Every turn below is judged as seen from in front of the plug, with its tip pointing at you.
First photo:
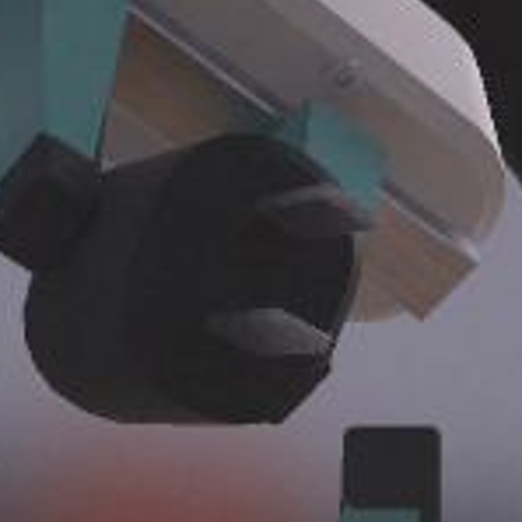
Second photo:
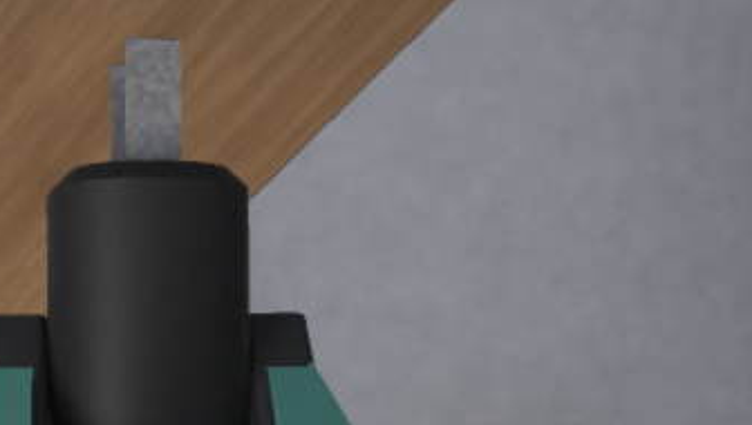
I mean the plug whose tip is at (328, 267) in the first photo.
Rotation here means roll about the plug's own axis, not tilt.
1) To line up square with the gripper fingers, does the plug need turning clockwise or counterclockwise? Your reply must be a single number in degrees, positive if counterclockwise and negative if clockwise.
-6

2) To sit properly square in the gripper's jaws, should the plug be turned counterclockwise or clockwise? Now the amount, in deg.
Clockwise, 6 deg
